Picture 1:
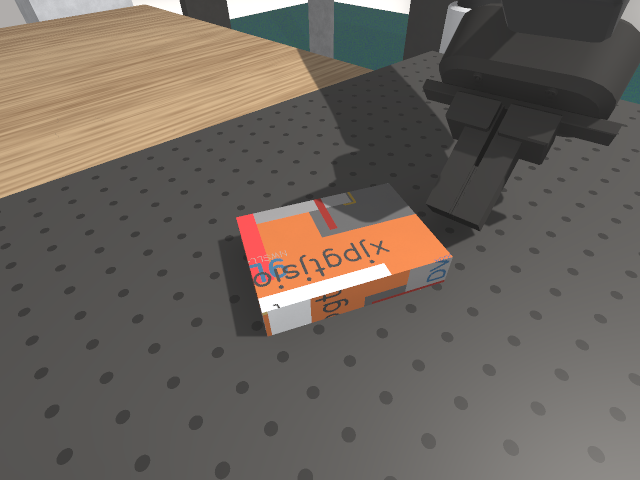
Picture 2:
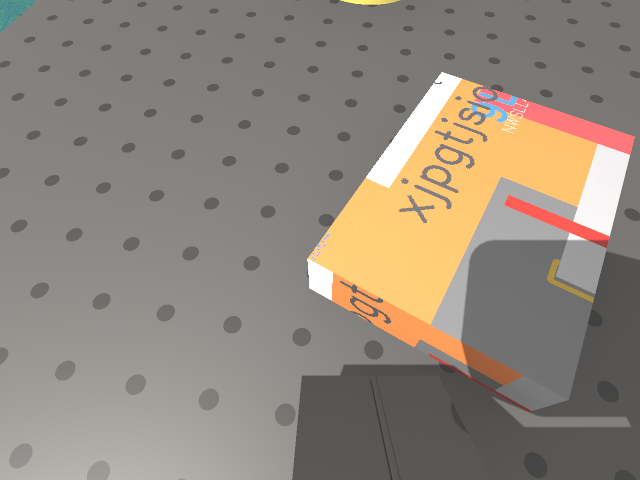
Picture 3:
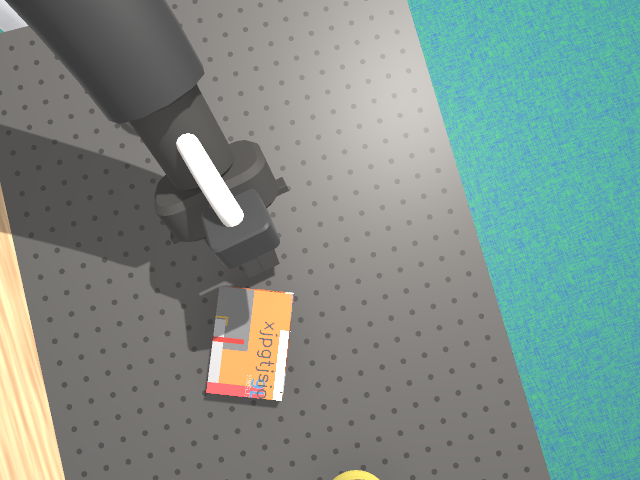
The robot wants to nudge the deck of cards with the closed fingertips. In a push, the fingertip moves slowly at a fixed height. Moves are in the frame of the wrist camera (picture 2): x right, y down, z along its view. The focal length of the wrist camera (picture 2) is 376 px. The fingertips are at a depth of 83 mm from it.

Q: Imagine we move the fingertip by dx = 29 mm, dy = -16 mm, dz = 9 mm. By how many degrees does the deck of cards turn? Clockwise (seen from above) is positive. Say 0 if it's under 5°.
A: -17

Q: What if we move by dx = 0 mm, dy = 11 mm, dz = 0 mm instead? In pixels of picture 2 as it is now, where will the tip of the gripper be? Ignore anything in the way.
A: (368, 469)

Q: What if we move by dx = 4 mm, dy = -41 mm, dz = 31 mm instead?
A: (367, 233)
